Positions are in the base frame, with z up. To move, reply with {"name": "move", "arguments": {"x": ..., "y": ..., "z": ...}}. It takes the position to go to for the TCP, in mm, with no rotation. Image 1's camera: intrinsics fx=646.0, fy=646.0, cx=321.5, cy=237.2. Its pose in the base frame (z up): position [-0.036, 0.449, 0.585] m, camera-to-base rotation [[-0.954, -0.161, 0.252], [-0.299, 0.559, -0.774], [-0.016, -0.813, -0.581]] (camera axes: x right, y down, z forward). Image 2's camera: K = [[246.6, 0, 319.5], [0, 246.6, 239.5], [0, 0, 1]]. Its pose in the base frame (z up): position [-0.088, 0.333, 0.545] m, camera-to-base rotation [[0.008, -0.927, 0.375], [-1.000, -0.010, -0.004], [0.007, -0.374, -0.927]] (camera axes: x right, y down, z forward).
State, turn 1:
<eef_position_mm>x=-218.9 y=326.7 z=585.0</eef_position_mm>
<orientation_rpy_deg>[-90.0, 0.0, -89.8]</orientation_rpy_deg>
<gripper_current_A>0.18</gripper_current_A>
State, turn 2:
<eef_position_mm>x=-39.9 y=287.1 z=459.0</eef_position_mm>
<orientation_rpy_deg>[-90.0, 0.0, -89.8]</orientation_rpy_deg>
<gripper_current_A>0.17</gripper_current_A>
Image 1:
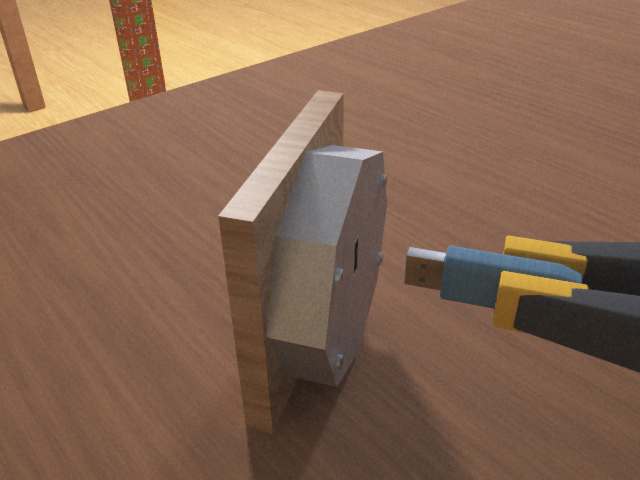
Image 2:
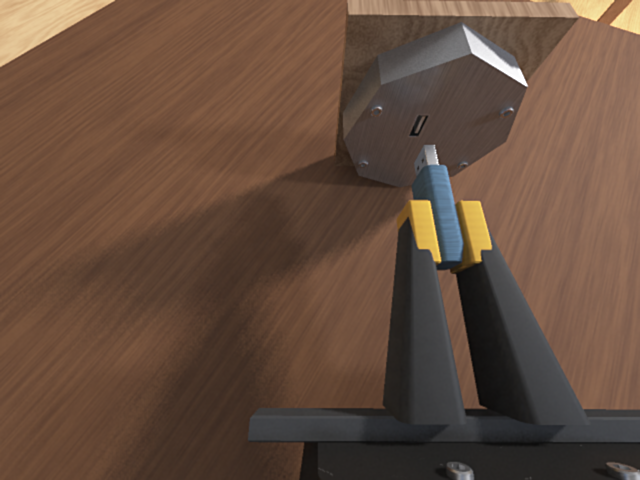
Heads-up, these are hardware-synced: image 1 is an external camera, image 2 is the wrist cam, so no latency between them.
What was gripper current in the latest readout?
0.17 A
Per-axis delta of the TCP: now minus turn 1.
x=179.0 y=-39.6 z=-126.0
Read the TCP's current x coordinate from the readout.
-39.9
